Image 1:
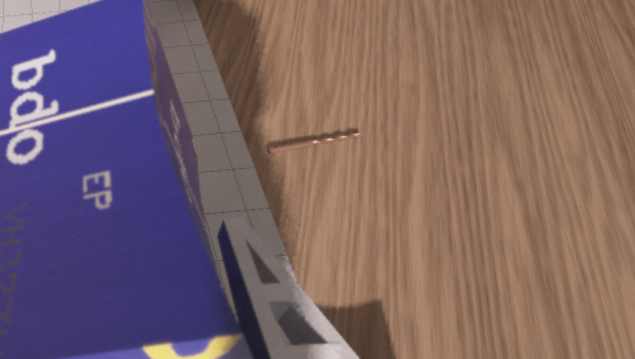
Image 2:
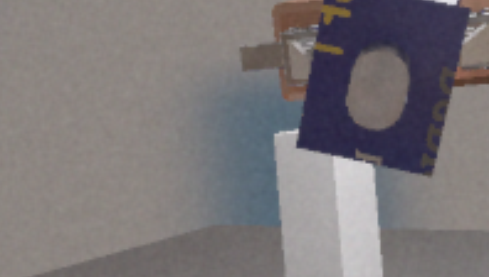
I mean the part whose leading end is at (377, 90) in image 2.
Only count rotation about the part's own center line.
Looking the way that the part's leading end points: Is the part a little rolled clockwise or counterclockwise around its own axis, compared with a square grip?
Counterclockwise
